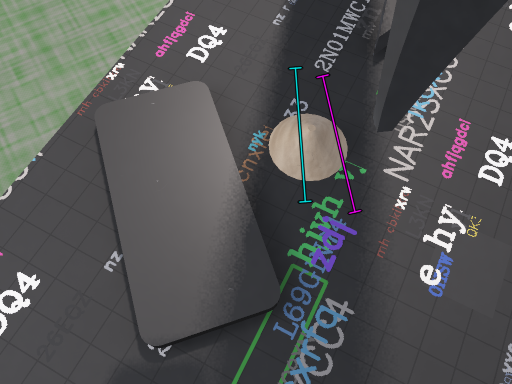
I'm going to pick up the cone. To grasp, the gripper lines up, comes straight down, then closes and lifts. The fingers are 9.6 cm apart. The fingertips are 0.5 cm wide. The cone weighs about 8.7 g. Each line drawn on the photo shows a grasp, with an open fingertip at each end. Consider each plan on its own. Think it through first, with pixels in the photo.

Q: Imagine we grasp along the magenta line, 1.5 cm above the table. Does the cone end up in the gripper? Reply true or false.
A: Open fingertips: [322, 76] and [354, 211]
Way in: clear.
Between the pads: nothing. They close 0.4 cm short of it.
Answer: false

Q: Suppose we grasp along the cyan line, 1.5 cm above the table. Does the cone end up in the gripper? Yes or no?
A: Open fingertips: [295, 68] and [305, 201]
Way in: clear.
The fingers overlap it by 0.4 cm from their tips.
They meet a corner or a slope.
That's too steep for friction to hold.
Answer: No
